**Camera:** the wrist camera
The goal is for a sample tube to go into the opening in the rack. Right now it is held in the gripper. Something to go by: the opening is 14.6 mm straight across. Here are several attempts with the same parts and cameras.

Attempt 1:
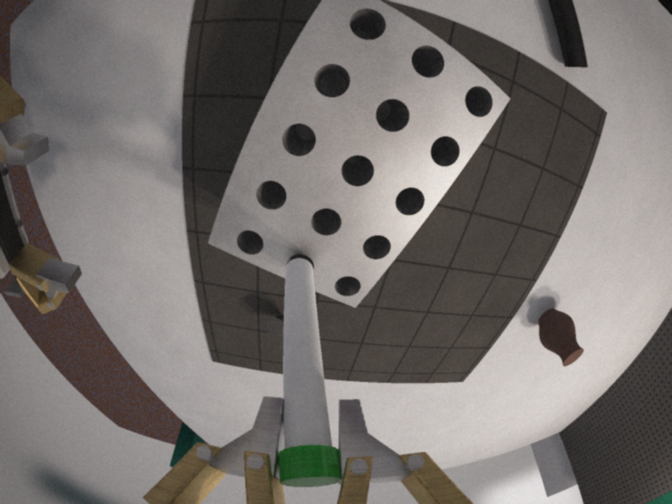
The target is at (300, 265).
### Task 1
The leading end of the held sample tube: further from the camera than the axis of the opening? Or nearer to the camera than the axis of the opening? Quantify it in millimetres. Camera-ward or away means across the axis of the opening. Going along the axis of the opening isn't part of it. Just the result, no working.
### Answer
2 mm nearer

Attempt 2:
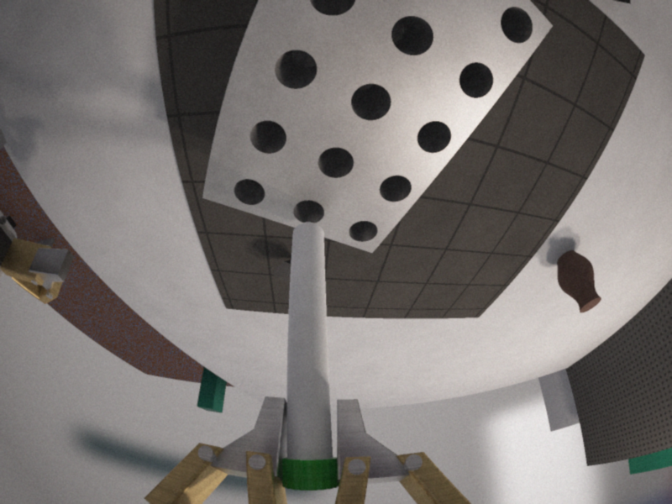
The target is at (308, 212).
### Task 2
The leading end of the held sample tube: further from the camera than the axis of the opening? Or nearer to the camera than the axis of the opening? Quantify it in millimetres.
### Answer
3 mm further
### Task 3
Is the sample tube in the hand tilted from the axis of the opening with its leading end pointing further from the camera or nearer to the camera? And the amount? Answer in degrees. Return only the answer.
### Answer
3° nearer

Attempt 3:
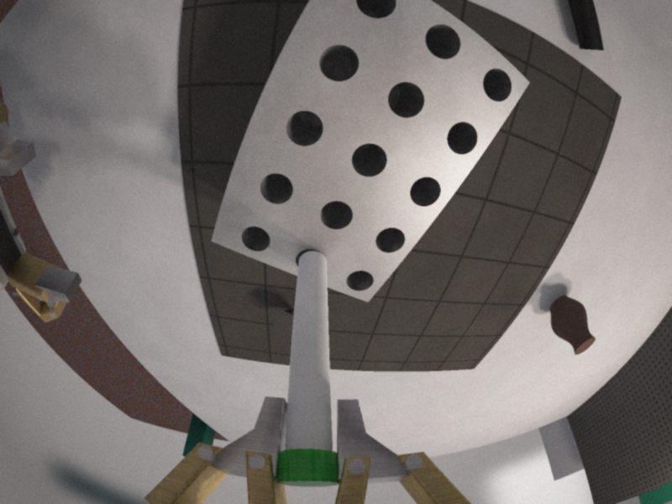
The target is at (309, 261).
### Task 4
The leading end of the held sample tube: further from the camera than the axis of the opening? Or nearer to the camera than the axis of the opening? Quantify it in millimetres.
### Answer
1 mm nearer

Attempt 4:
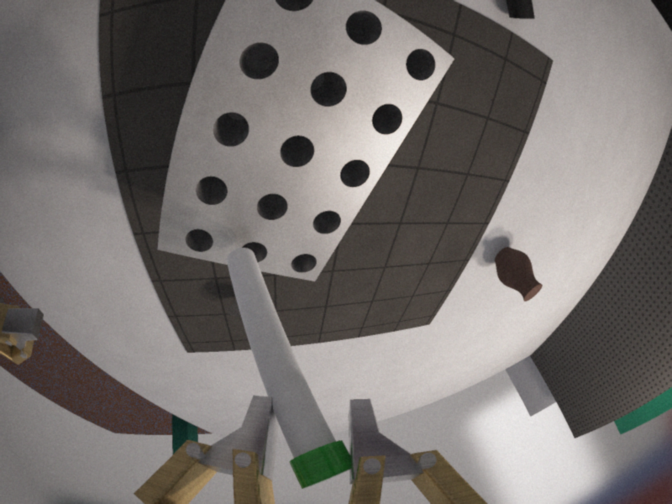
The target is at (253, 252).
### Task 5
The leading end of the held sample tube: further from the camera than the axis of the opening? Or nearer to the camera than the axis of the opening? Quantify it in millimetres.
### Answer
6 mm nearer

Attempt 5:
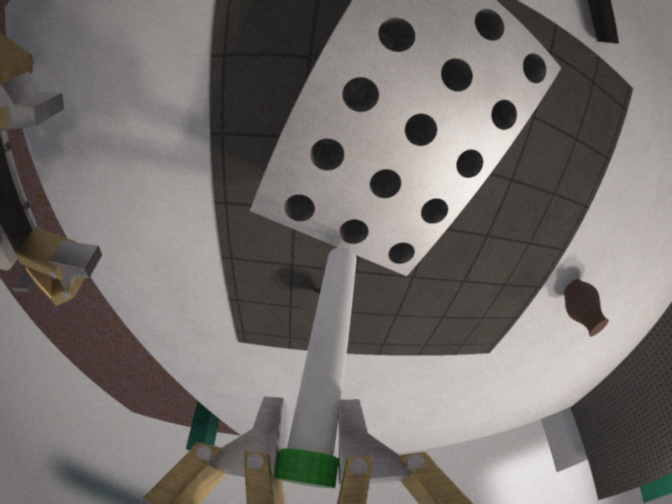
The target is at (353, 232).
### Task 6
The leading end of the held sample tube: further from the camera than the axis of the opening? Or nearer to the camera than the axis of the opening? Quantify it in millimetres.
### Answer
9 mm further
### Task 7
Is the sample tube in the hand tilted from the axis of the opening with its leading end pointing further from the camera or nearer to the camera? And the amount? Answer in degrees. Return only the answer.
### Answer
0°

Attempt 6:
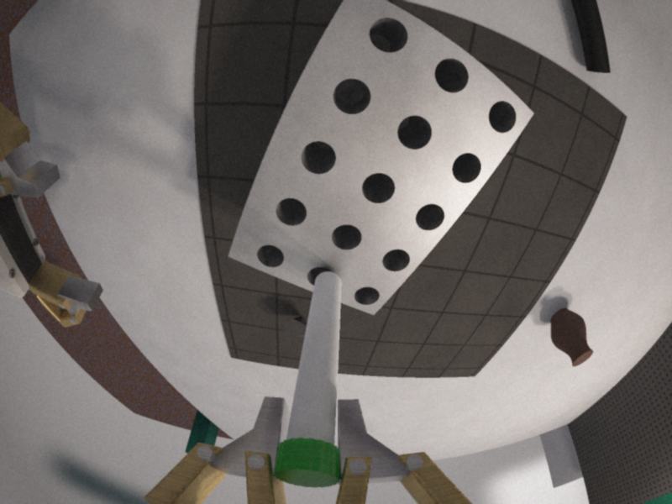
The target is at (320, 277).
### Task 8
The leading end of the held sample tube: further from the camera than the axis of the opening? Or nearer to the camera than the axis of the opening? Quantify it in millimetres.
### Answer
1 mm nearer
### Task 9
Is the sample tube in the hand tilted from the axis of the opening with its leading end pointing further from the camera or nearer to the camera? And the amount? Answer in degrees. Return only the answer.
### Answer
10° further

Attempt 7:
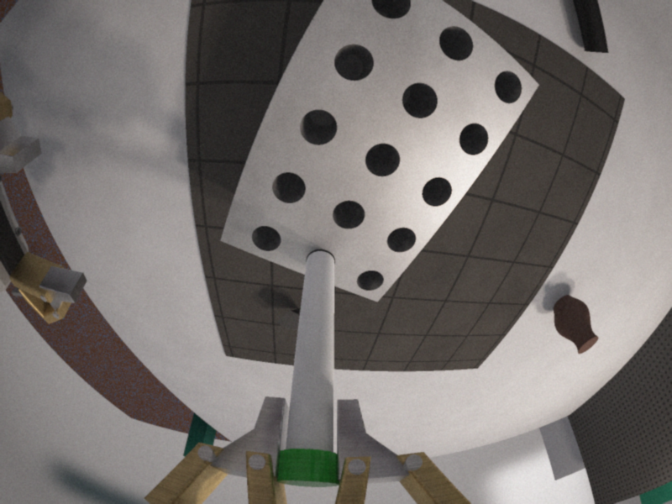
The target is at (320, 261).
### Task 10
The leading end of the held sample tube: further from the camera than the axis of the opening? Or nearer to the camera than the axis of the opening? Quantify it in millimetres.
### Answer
0 mm
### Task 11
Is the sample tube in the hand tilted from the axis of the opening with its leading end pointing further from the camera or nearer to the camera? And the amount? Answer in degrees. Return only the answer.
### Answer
0°

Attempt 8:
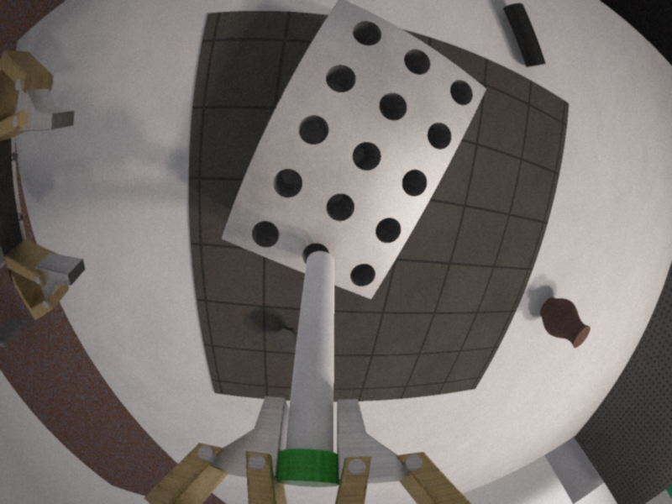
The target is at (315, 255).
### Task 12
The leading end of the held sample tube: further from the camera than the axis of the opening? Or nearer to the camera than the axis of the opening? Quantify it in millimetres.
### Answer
1 mm nearer
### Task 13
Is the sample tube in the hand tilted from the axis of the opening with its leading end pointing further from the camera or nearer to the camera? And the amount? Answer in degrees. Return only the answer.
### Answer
13° nearer
